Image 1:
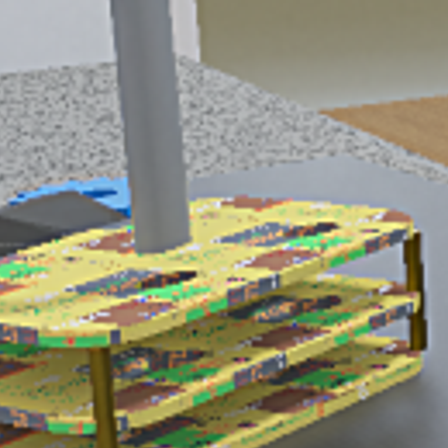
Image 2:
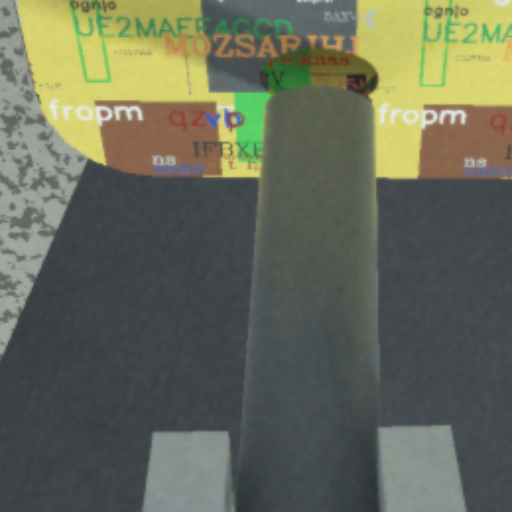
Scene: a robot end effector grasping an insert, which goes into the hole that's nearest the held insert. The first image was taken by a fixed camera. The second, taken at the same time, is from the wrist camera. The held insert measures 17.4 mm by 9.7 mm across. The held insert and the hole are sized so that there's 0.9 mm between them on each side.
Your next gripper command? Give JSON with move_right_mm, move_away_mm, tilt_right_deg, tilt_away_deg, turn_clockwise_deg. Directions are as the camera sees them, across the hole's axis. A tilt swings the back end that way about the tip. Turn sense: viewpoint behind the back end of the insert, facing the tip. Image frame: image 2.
{"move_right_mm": 0.0, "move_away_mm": -0.1, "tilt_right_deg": 2, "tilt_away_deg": -1, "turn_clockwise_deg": 0}

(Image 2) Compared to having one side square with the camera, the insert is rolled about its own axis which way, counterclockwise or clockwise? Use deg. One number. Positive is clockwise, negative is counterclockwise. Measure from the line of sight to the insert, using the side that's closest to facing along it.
-2
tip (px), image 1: x=163, y=246
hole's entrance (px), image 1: x=166, y=279
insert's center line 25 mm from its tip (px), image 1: x=153, y=141
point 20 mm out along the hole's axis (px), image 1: x=159, y=196
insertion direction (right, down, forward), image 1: [0.06, 0.97, 0.22]
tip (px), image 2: x=320, y=110
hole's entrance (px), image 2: x=319, y=78
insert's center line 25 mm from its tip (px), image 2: x=316, y=222
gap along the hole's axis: 0.0081 m
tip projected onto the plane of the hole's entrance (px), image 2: x=319, y=79
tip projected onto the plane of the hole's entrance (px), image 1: x=166, y=279

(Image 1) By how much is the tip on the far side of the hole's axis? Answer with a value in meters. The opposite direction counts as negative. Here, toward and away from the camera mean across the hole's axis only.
0.0000
